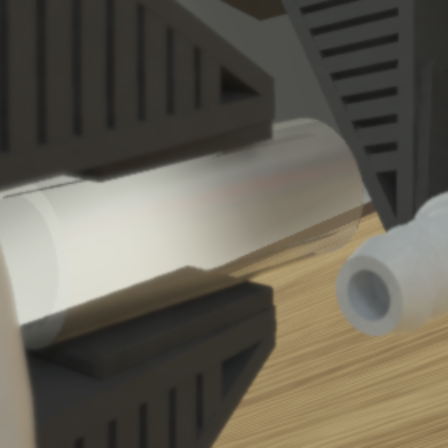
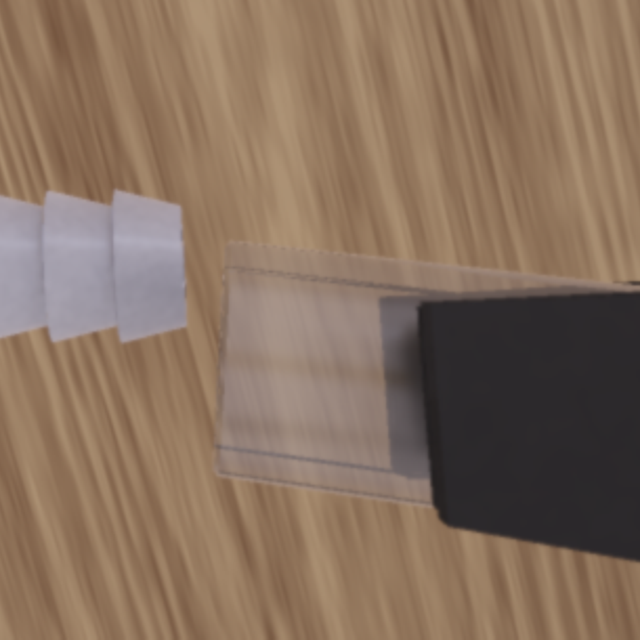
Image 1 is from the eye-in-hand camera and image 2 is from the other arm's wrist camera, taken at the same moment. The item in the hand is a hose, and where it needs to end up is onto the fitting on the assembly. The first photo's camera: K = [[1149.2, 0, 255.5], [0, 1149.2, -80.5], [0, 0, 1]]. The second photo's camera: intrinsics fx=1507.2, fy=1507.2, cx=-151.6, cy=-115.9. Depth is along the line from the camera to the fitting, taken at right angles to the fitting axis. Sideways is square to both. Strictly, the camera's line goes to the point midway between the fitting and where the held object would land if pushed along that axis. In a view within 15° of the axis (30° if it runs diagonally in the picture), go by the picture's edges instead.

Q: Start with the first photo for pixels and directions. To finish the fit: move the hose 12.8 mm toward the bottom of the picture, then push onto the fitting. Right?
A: No. Swing the hose's rear end 3° toward the bottom of the picture and 6° to the near side, pivoting on its leading end. Then make that move, and guide it straight on.
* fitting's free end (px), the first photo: (368, 295)
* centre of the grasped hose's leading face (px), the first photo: (313, 185)
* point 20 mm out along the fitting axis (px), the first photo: (253, 351)
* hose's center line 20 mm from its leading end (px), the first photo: (174, 221)
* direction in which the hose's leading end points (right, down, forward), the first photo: [0.70, -0.01, 0.71]
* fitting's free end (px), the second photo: (183, 265)
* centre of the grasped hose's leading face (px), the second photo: (219, 355)
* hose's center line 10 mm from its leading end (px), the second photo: (382, 376)
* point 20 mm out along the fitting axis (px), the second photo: (475, 265)
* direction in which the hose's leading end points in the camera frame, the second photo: [-0.97, -0.06, 0.24]
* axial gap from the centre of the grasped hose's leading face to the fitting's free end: 2.1 mm
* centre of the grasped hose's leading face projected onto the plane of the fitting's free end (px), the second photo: (186, 355)
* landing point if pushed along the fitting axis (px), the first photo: (324, 181)
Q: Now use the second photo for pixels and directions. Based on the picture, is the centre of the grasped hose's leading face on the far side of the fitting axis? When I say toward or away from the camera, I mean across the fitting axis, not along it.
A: no
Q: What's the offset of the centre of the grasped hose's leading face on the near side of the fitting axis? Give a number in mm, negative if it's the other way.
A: 11.3
